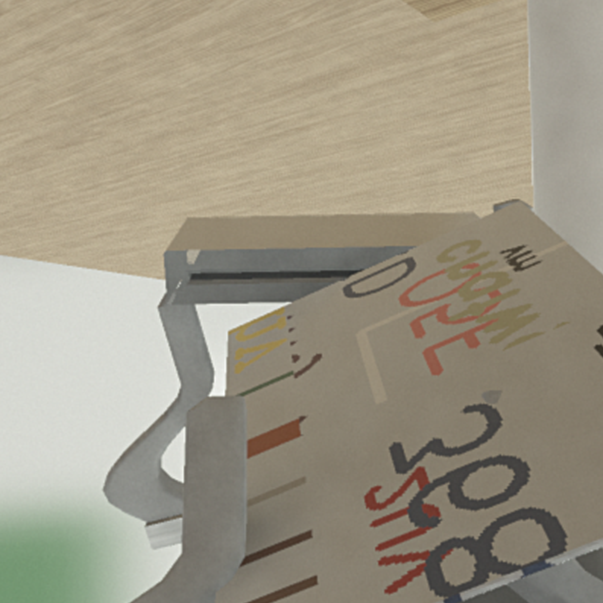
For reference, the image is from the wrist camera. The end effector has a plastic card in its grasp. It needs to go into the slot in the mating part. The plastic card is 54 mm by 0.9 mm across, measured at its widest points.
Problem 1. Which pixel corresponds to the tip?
[371, 269]

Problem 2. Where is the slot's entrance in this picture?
[340, 274]

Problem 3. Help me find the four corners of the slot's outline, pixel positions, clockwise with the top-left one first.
[194, 273], [485, 268], [484, 275], [195, 281]

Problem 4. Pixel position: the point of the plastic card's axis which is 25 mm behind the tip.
[392, 322]

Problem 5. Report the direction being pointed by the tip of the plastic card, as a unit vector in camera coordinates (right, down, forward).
[-0.05, -0.44, 0.90]

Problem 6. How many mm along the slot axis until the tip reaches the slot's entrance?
Can't tell exactly when looking along the axis: roughly 0 to 15 mm. A look from the side would settle it.

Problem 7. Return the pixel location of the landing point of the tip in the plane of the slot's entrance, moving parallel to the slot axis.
[367, 259]

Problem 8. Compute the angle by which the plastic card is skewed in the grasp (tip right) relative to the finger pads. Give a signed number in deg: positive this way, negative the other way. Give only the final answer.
-2

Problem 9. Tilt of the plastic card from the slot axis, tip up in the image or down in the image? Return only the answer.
Up

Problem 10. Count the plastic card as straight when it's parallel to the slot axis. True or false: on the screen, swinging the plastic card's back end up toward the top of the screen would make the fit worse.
False

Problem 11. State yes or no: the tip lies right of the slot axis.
Yes

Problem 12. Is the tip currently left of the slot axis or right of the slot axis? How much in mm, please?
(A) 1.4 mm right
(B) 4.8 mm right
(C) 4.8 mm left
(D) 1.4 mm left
B

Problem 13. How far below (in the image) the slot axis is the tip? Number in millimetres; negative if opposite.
-2.7

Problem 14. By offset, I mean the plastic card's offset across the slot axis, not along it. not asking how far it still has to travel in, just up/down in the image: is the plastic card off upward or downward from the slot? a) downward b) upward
b

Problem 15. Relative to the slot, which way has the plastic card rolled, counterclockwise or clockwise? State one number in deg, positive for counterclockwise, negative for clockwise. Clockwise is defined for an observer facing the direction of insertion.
24

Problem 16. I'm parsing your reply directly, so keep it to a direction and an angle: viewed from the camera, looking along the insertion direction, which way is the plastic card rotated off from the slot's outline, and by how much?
counterclockwise 24°

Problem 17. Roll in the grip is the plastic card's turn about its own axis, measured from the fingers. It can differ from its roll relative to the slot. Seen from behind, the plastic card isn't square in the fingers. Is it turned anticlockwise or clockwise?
anticlockwise

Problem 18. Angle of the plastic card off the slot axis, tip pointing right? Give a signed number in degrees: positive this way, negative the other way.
-2

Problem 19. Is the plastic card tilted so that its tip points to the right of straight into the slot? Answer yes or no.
no

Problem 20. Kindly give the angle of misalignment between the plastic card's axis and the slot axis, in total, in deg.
6
